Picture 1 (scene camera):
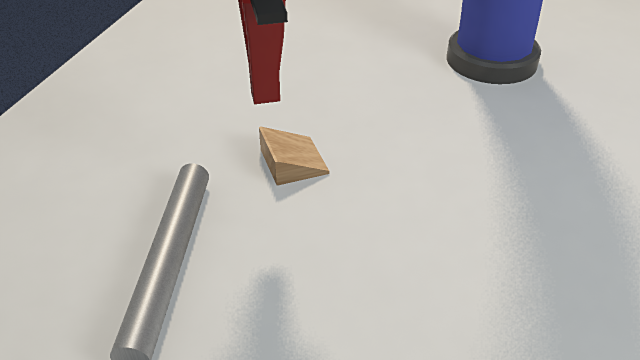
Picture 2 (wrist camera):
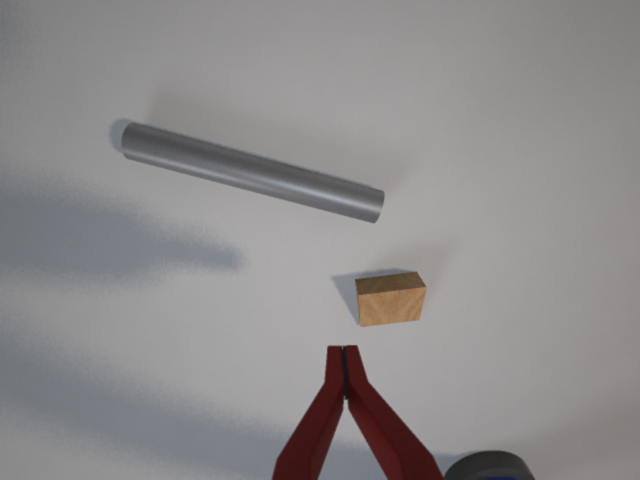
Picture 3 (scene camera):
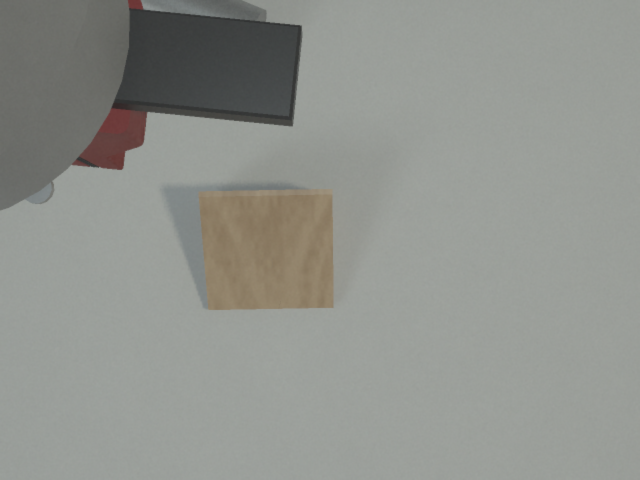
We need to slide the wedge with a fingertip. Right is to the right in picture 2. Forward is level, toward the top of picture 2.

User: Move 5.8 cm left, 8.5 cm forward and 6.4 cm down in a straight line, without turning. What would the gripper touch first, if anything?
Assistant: Nothing
